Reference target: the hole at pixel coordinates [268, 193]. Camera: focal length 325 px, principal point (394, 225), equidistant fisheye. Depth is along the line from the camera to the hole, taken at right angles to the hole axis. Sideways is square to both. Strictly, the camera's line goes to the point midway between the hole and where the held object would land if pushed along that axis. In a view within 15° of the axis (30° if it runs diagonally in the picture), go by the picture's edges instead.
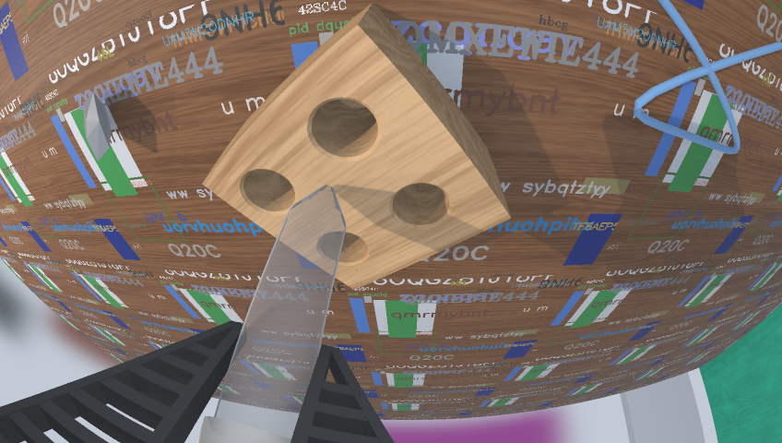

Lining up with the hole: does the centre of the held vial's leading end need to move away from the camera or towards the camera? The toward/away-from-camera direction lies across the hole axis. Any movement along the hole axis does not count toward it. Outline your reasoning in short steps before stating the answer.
Tip at (327, 190), hole at (268, 193)
Gap along the axis ≈ 2.9 mm
Pushed straight in, it lands at (329, 184)
Its miss has a component of 29.1 px towards the camera
Scale that way ≈ 2.09 px/mm
Offset = 29.1 / 2.09 = 13.9 mm
Answer: Away

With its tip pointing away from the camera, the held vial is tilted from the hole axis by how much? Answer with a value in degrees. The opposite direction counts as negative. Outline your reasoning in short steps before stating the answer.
If it were straight, the held vial would be seen about 42° from end-on
It's seen about 39° from end-on
Its rear end leans 42 - 39 = 3° towards the camera, so its tip points away from the camera
Answer: 3

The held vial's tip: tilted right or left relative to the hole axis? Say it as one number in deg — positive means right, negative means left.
3

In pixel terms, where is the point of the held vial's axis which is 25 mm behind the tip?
(309, 245)

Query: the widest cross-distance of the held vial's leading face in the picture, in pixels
13

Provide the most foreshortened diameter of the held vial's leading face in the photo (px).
10

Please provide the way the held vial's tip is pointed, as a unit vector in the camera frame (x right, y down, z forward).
[0.06, -0.68, 0.73]

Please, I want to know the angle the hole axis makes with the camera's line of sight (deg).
46

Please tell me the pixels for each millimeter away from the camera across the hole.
1.9

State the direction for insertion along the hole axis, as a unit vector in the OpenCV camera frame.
[0.02, -0.72, 0.69]

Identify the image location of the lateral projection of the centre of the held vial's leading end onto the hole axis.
(265, 198)

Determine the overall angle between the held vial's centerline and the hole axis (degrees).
4
